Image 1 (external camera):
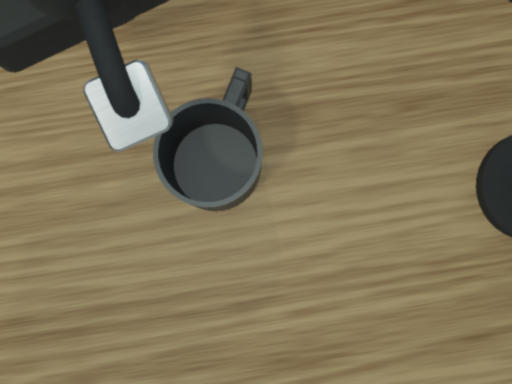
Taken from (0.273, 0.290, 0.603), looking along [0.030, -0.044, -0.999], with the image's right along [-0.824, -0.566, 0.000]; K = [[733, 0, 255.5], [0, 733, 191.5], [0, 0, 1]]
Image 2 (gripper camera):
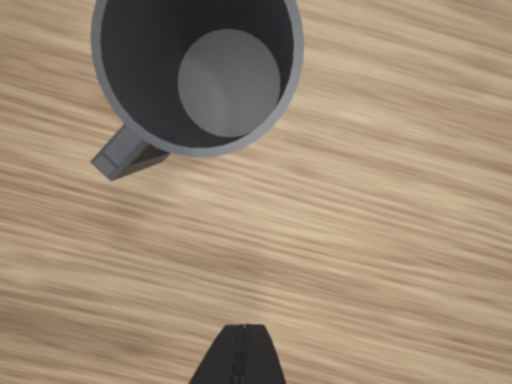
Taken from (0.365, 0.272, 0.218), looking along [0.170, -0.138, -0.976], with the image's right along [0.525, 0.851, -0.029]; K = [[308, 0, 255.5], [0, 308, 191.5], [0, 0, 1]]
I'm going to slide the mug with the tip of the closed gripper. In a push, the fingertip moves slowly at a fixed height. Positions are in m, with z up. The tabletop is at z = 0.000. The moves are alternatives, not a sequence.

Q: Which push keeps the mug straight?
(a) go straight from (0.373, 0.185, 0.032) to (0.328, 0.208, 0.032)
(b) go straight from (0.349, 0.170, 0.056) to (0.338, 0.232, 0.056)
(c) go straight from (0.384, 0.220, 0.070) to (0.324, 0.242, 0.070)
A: (b)
